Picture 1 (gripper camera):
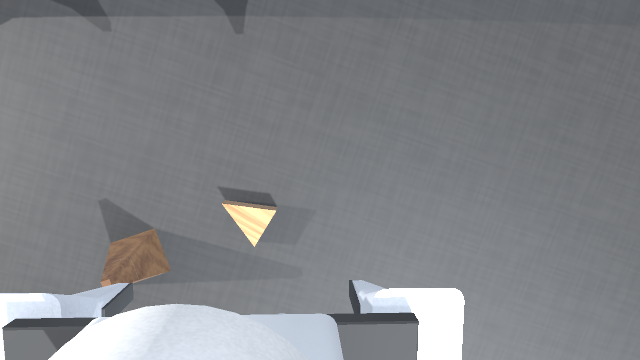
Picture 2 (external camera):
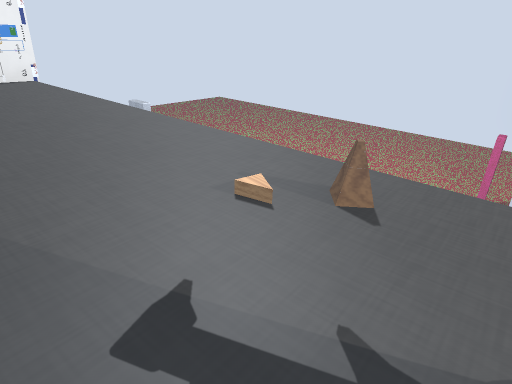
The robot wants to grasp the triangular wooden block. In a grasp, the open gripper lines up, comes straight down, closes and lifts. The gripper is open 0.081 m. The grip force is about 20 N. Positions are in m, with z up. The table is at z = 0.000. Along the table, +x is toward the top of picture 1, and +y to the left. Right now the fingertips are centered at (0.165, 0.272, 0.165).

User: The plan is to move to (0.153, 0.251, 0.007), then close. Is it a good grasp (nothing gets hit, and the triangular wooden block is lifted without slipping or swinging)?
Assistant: No.
